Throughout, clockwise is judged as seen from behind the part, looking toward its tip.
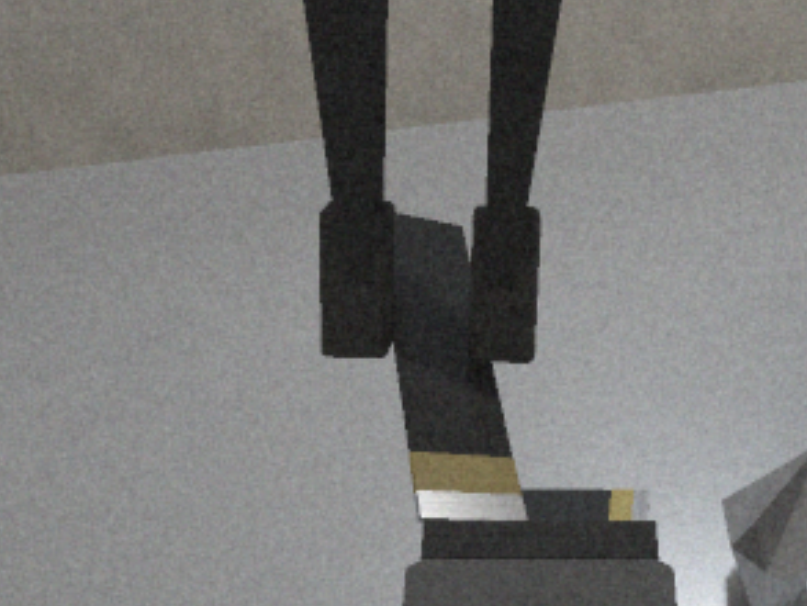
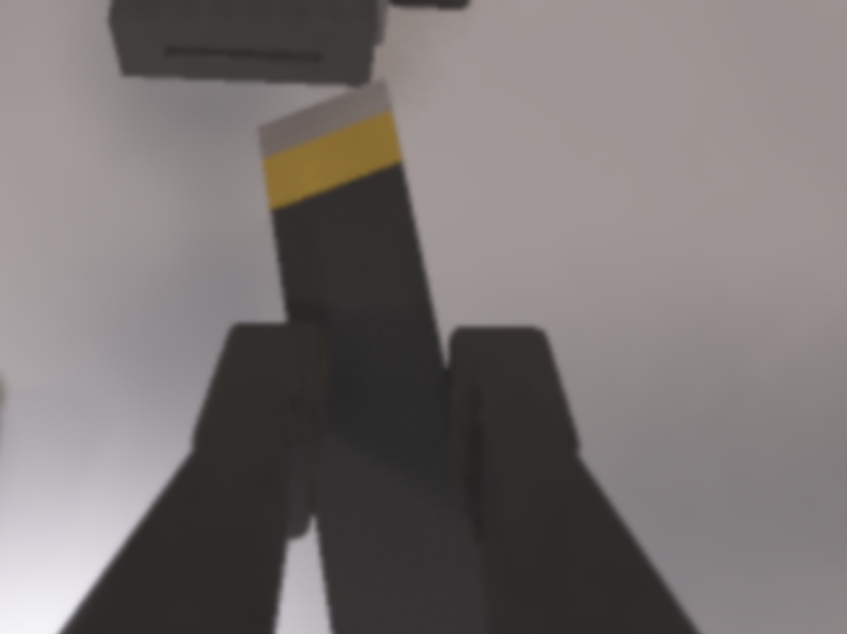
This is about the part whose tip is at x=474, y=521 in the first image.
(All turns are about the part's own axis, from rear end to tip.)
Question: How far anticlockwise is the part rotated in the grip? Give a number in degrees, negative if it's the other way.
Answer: 26

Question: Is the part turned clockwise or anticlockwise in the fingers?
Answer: anticlockwise

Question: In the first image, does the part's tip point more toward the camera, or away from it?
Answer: toward
